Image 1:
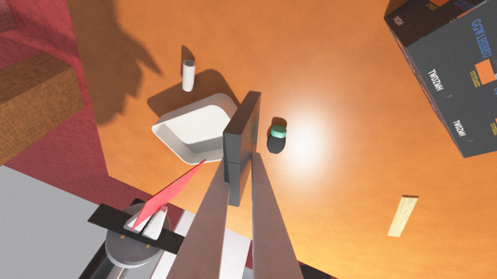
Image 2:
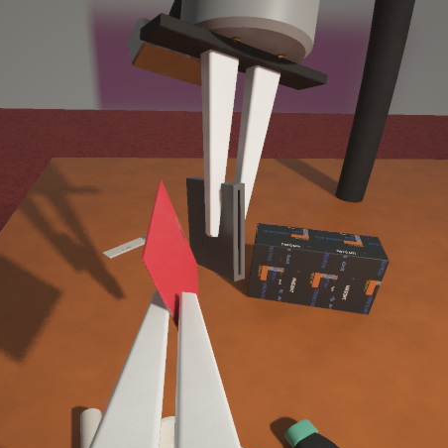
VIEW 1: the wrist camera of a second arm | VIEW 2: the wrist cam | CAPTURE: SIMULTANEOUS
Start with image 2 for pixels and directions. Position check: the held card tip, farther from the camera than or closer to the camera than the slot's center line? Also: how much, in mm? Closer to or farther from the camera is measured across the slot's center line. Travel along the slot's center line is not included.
closer, 45.6 mm
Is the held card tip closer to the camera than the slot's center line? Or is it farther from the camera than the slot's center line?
closer
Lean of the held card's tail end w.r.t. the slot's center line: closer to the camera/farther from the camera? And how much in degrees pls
closer, 26.3°
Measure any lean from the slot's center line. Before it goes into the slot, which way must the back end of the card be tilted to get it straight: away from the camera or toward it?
The back end must be tilted 26.3° away from the camera.
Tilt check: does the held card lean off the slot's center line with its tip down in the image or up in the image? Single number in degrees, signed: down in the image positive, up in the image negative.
-21.6
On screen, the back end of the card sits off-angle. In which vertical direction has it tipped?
Down
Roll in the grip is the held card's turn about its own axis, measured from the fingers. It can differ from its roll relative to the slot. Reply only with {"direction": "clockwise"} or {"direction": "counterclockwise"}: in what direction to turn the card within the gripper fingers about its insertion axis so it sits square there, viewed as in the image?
{"direction": "clockwise"}
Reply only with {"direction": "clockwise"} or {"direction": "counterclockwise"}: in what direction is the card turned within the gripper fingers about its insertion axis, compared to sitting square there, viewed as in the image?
{"direction": "counterclockwise"}
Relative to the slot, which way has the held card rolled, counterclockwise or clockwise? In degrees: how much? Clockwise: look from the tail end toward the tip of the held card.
counterclockwise, 20.5°
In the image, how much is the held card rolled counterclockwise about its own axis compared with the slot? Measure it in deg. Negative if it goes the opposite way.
20.5
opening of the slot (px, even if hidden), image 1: (243, 172)
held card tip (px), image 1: (180, 176)
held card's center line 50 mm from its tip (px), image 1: (164, 199)
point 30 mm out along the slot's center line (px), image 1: (242, 199)
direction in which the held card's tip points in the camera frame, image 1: [0.52, -0.53, -0.67]
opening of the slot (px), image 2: (239, 234)
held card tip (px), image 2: (179, 224)
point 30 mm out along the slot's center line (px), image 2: (273, 245)
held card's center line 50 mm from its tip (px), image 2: (176, 269)
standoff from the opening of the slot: 1.3 mm
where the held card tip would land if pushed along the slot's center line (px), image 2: (178, 223)
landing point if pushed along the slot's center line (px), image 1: (180, 175)
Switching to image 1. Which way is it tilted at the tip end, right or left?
right
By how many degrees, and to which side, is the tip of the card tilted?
24.9° to the right
